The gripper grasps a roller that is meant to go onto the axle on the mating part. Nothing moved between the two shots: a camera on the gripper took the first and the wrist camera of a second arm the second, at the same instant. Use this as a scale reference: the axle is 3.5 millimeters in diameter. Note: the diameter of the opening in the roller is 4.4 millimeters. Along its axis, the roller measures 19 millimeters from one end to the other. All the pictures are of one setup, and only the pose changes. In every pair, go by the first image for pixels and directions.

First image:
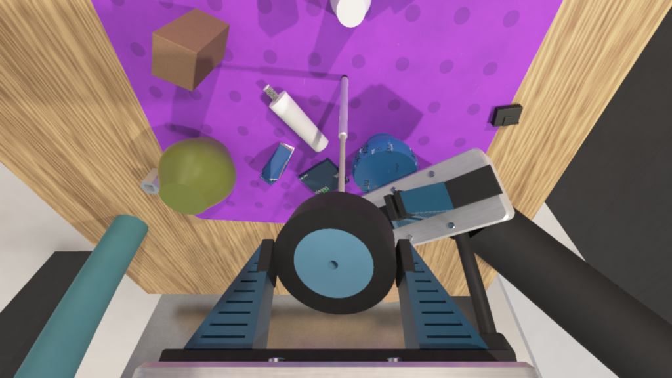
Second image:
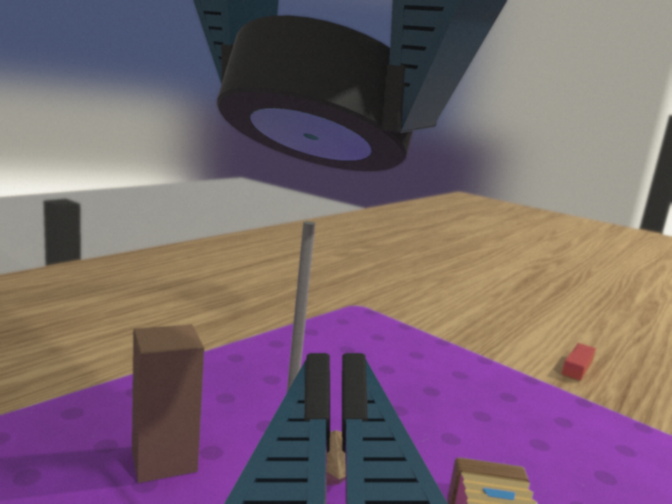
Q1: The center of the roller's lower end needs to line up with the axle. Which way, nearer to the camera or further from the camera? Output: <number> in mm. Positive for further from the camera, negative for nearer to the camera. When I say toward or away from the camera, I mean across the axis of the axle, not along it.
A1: -3
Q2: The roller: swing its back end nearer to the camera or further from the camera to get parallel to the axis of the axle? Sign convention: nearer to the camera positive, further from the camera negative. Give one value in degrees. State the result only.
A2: -24
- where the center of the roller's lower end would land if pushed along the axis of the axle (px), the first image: (340, 205)
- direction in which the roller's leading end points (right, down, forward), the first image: [0.16, -0.34, 0.93]

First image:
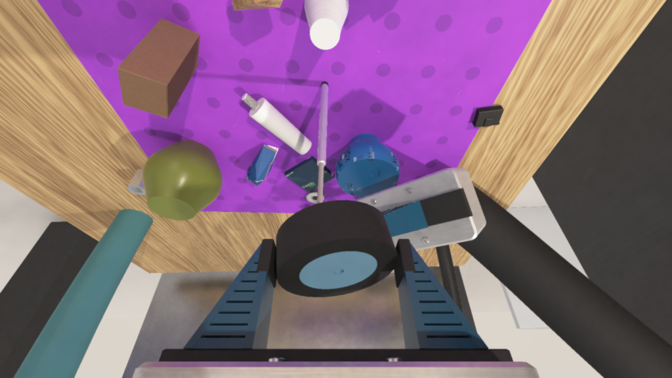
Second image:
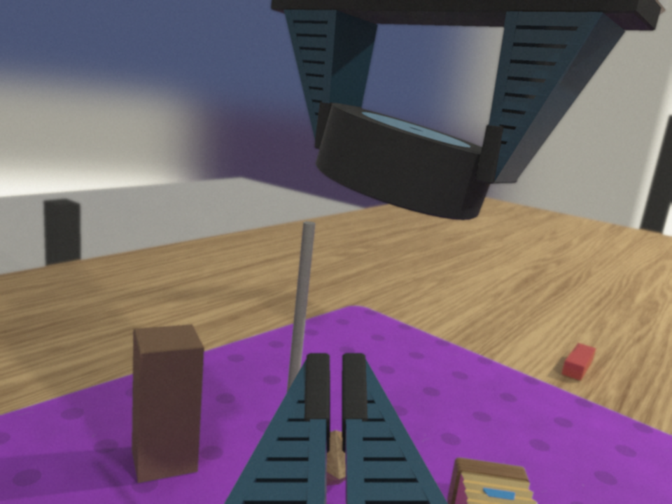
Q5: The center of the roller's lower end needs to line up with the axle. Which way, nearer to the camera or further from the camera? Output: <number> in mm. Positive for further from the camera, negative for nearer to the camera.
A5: 29
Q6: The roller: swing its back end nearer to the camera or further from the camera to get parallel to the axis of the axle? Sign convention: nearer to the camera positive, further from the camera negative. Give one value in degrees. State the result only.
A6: -5
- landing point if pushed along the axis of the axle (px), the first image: (332, 217)
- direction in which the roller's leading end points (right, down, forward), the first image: [-0.16, -0.73, 0.66]

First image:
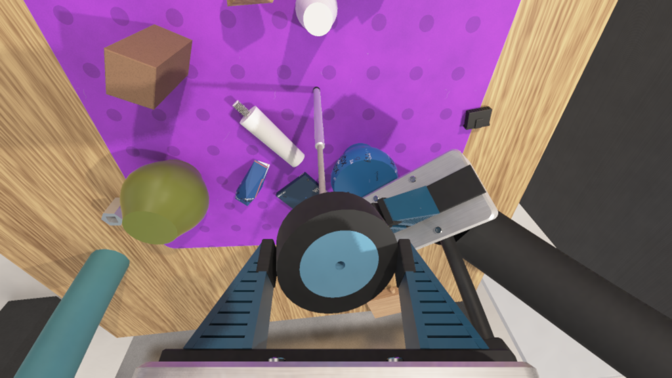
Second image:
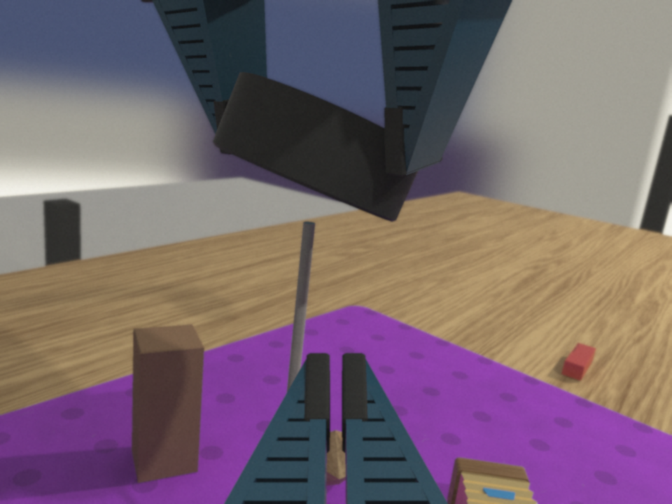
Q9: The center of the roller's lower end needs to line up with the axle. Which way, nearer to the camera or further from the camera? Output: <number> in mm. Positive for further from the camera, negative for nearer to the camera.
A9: -7
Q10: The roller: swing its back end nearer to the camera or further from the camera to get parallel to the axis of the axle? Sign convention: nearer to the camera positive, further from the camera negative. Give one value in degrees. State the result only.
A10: -17
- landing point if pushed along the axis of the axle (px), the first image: (330, 222)
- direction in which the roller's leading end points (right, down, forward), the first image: [-0.20, -0.37, 0.91]

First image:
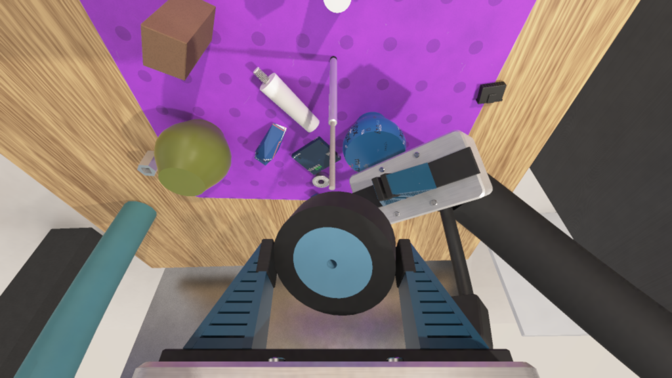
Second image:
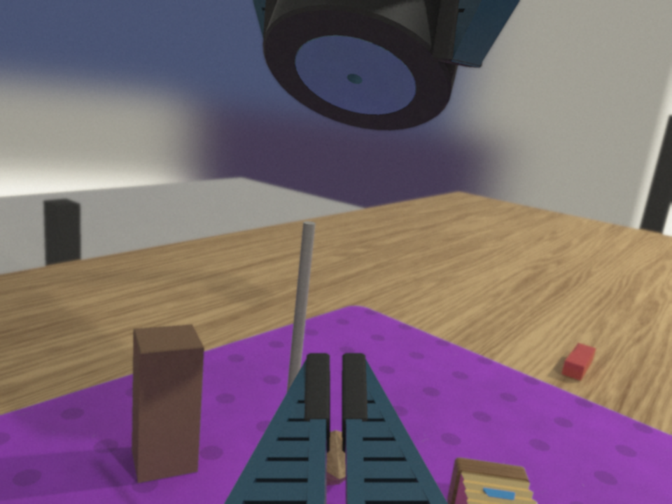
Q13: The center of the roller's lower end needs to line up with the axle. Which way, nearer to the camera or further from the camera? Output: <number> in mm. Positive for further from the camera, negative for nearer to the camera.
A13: 8
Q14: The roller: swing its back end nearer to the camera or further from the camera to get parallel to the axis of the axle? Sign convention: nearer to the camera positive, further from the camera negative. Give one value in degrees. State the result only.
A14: -32
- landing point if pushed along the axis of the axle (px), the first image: (339, 179)
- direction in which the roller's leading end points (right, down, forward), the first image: [0.20, -0.30, 0.93]

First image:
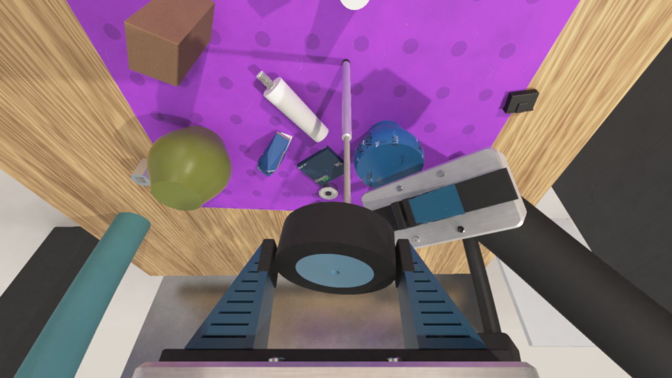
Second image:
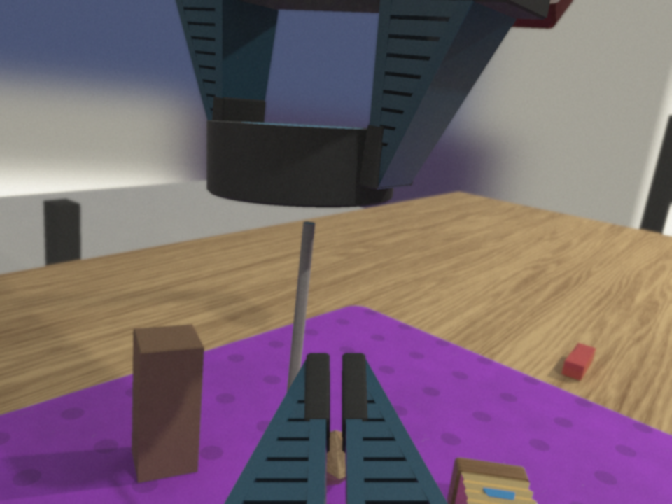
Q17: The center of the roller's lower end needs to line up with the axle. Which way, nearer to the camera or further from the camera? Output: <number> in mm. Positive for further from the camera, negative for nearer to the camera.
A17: 0
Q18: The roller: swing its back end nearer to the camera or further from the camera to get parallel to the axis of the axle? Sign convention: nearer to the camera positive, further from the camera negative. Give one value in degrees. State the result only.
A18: 0
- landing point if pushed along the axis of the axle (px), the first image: (338, 220)
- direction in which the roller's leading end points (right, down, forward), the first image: [0.10, -0.76, 0.64]

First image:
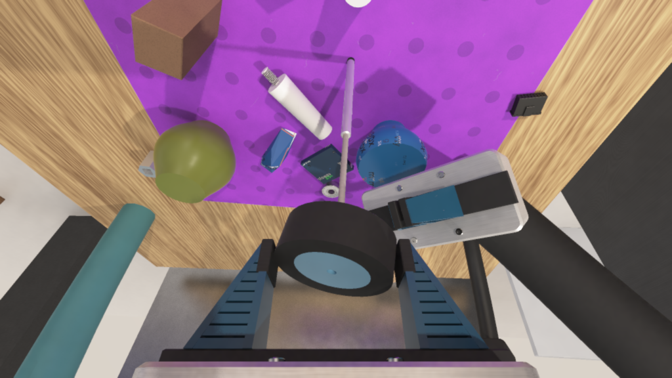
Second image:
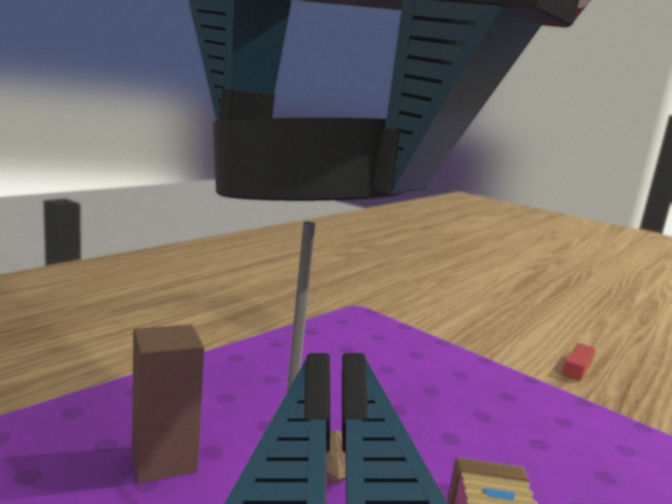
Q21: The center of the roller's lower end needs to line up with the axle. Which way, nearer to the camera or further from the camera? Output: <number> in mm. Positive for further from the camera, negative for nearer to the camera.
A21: -1
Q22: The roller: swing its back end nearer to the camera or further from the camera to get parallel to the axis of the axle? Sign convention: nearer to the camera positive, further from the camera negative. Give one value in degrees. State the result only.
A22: 0
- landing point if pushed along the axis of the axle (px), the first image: (341, 218)
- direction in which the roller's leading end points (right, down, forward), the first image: [0.22, -0.75, 0.63]
